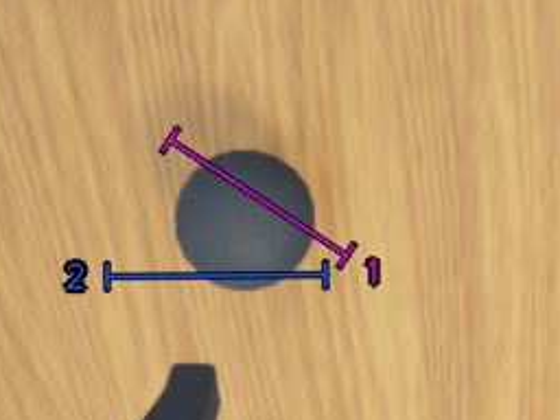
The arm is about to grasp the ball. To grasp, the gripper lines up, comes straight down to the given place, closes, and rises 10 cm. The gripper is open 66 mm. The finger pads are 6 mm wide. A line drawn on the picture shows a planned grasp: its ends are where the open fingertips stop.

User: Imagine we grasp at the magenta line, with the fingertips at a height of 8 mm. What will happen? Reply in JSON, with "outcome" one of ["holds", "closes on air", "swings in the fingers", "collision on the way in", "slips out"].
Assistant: {"outcome": "holds"}
